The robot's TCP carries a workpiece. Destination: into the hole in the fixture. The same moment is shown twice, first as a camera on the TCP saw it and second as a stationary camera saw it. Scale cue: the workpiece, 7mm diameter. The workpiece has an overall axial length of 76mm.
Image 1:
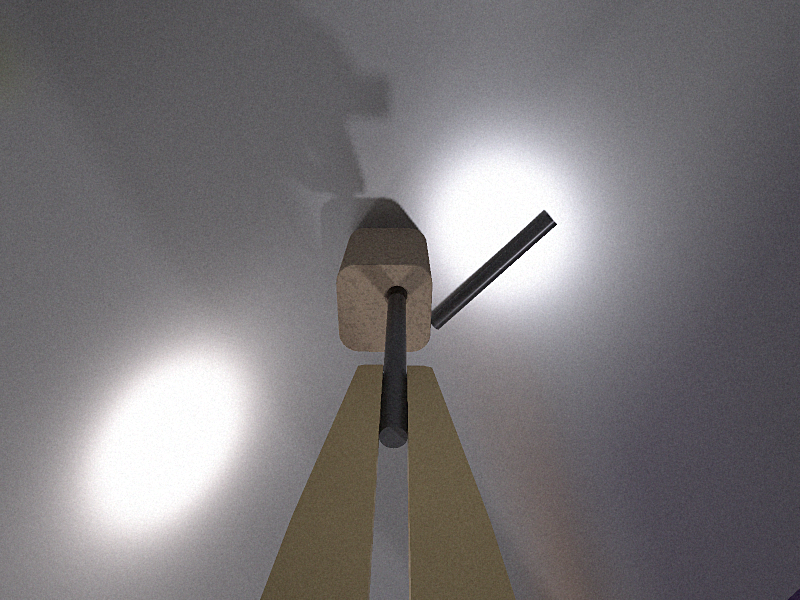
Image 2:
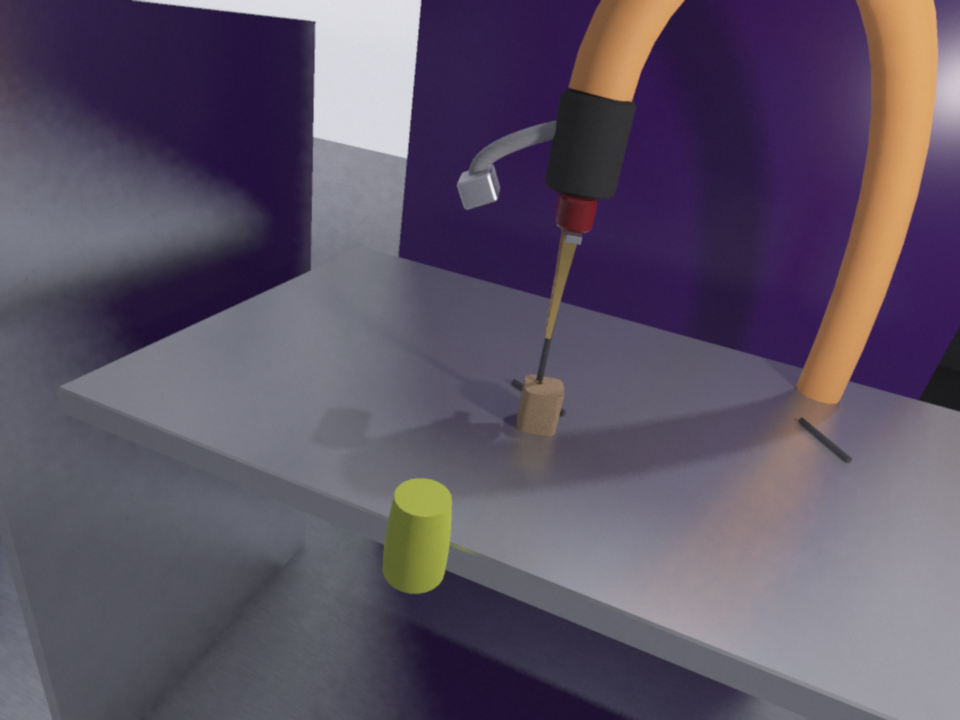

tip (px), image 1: [396, 301]
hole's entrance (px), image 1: [396, 296]
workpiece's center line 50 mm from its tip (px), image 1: [394, 376]
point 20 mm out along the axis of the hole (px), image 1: [396, 320]
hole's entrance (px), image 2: [538, 382]
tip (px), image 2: [539, 379]
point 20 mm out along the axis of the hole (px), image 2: [541, 364]
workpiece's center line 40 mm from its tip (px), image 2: [547, 344]
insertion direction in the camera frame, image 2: [-0.14, 0.87, 0.46]
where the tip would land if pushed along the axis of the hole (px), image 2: [538, 382]
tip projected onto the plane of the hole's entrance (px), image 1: [396, 297]
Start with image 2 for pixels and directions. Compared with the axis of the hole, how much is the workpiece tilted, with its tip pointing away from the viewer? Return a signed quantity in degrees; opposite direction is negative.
0
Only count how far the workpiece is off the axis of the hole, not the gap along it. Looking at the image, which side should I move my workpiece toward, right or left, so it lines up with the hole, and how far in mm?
Left, 1 mm
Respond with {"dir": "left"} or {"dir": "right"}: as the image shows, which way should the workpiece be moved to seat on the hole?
{"dir": "left"}
